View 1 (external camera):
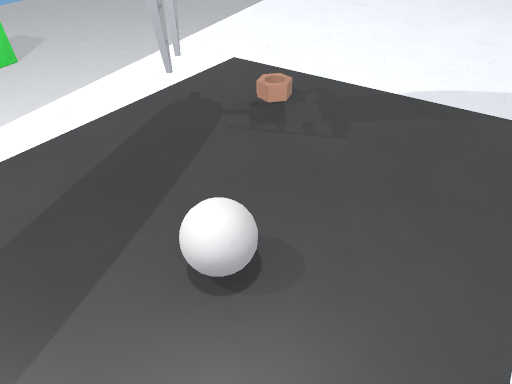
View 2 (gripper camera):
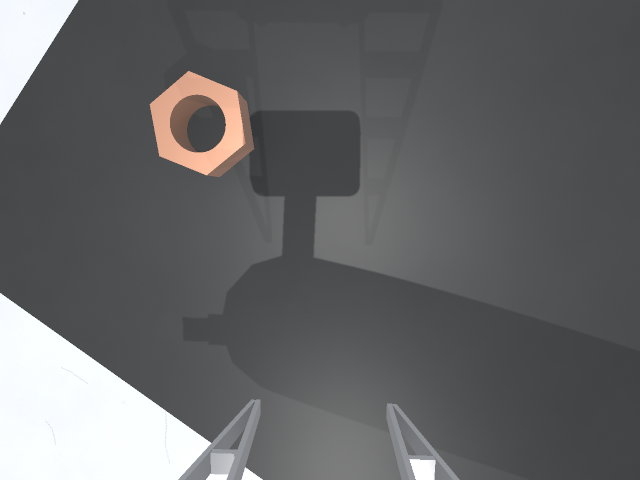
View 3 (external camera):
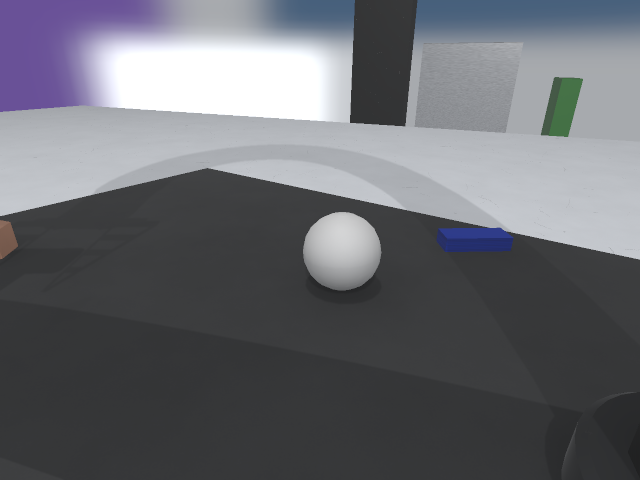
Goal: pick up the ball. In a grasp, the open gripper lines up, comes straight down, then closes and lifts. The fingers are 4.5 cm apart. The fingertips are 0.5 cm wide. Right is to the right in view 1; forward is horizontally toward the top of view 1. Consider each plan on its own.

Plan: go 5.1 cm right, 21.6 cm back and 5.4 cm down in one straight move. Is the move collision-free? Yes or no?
No

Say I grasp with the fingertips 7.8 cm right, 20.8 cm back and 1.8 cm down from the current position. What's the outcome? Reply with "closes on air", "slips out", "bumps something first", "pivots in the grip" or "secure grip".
closes on air

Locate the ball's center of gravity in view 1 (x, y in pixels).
[219, 236]
